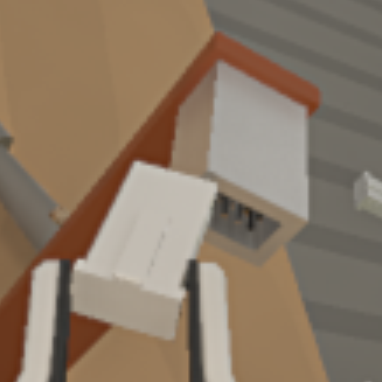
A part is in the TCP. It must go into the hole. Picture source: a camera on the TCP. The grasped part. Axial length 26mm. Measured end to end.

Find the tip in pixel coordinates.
(172, 190)

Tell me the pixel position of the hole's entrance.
(234, 221)

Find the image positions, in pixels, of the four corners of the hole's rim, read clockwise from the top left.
(212, 188), (283, 224), (255, 252), (186, 217)

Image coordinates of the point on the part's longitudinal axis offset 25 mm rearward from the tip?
(125, 300)

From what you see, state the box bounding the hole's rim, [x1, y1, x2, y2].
[186, 188, 283, 252]

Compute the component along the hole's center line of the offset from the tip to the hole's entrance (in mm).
3 mm

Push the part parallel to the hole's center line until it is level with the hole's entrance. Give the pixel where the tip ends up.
(174, 176)

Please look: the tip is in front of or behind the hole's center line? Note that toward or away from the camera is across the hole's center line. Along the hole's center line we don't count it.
In front

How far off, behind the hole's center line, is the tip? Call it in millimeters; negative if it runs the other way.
-8

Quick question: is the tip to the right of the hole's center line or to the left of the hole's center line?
Left

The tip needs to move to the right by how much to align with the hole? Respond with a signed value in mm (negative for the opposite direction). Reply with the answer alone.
10

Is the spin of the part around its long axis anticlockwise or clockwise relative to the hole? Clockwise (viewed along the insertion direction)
Anticlockwise

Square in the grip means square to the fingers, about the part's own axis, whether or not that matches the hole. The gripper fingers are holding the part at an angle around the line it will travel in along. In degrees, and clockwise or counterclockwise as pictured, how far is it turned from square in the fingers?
8 degrees, clockwise

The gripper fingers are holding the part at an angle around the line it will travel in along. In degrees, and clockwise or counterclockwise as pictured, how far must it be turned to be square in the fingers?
8 degrees, counterclockwise

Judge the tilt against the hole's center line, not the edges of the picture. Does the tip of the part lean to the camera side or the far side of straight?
It leans to the far side, by 4°.

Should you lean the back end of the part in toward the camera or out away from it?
away

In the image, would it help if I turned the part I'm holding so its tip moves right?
No
